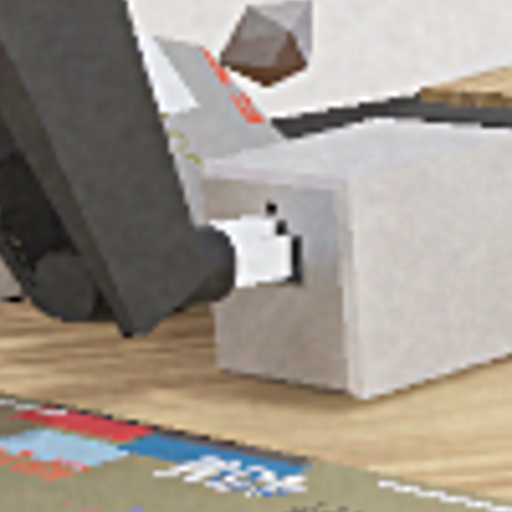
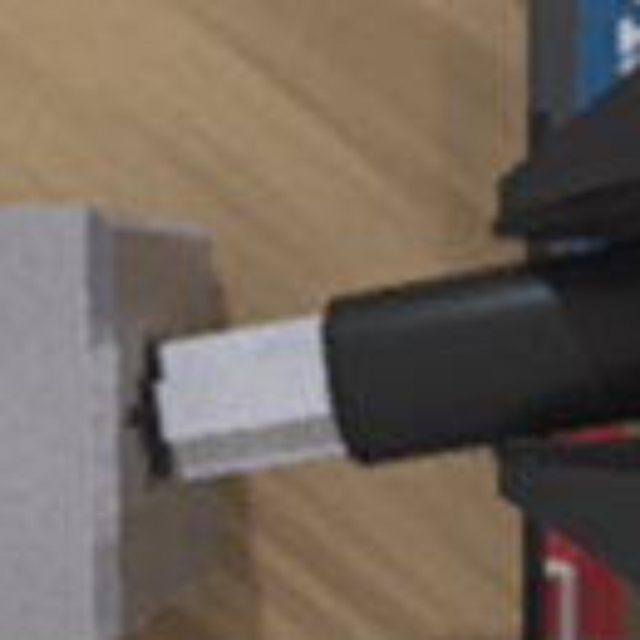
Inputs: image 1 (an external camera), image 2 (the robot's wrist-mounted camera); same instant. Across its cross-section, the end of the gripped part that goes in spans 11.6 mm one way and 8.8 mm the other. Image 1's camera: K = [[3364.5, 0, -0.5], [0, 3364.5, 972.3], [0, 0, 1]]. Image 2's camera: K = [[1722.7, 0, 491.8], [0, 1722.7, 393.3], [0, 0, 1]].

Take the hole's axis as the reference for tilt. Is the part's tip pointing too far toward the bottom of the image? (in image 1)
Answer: Yes

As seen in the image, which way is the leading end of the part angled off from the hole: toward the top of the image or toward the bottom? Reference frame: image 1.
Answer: bottom

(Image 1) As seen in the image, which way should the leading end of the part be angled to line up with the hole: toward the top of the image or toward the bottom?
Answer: top

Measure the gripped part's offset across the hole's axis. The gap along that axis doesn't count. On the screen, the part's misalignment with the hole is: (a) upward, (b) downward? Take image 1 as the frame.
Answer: (a) upward

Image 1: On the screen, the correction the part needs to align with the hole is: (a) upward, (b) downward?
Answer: (b) downward

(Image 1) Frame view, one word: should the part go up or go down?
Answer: down

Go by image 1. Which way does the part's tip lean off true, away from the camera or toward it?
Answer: Away
